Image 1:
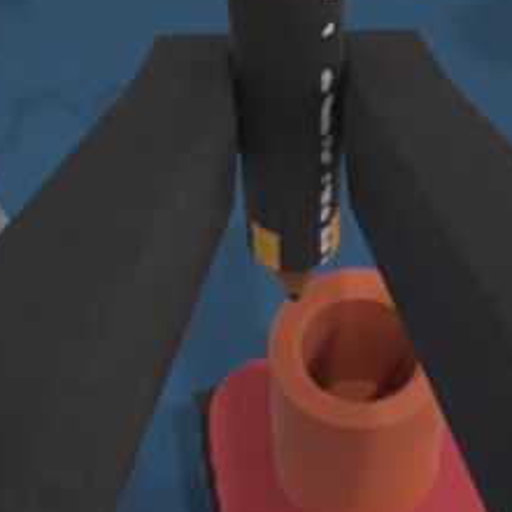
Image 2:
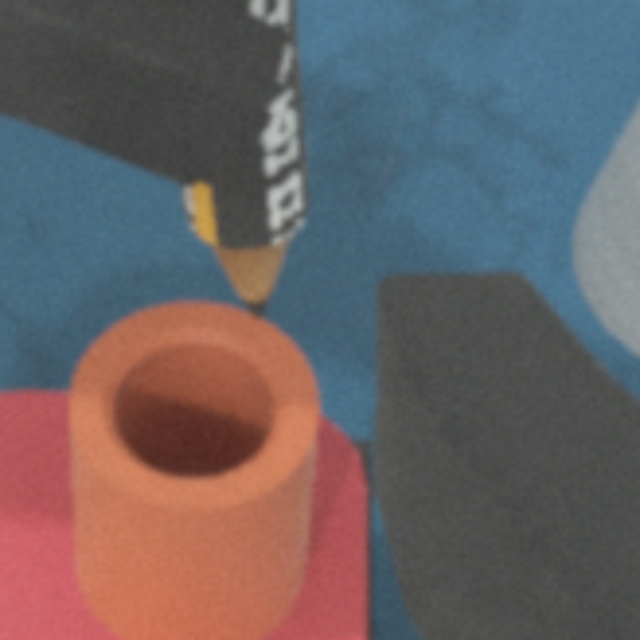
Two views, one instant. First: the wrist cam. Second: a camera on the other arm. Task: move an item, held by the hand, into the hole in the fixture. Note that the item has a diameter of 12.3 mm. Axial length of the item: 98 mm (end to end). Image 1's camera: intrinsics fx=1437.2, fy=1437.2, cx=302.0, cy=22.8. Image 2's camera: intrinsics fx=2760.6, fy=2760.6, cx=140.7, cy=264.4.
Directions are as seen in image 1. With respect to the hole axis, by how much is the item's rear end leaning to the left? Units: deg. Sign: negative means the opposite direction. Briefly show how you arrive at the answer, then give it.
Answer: Leading end at (294, 298)
50 mm back along its center line: (288, 86)
If it were straight, that would be at (289, 54)
The difference has a component of 0.6 px to the right
At about 8.8 px/mm, that's 0.6 / 8.8 = 0.1 mm
Its rear end leans asin(0.1 / 50) = 0° that way
Answer: 0
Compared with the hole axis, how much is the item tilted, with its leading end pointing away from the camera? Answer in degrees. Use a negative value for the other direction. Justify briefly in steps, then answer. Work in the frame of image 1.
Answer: If it were straight, the item would be seen about 33° from end-on
It's seen about 28° from end-on
Its rear end leans 33 - 28 = 5° nearer to the camera, so its leading end points further from the camera
Answer: 5
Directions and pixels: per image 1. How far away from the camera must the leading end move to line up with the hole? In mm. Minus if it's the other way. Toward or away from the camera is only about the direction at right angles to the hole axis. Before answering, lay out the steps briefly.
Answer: Image 1: leading end at (294, 298), hole at (360, 344)
Image 2: leading end at (257, 314), hole at (194, 403)
Let g be the gap along the axis, d the offset away from image 1's camera, and s the offset to the right in image 1
s ≈ -9.2 mm
In image 1 it looks 5.9 mm out along the axis: 0.52 g + 0.85 d + 0.04 s = 5.9
In image 2 it looks 9.3 mm out along the axis: 0.56 g - 0.18 d - 0.81 s = 9.3
Solving: g = 4.7 mm, d = 4.5 mm
Answer: -4.5
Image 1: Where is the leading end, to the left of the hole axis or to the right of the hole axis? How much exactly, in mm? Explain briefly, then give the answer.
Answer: Leading end at (294, 298), hole at (360, 344)
Gap along the axis ≈ 4.8 mm
Pushed straight in, it lands at (295, 317)
Its miss has a component of 65.2 px to the left
Scale that way ≈ 7.1 px/mm
Offset = 65.2 / 7.1 = 9.2 mm
Answer: Left, 9.2 mm
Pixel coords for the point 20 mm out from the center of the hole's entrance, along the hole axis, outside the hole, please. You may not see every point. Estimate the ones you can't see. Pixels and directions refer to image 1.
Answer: (363, 262)
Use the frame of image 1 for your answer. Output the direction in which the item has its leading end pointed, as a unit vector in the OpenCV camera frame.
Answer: [0.01, 0.63, 0.78]
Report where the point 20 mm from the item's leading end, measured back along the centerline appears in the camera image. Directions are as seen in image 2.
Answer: (245, 190)
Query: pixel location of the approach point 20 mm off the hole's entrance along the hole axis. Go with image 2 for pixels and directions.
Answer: (197, 287)
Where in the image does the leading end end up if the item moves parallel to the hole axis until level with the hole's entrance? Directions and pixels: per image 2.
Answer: (256, 340)
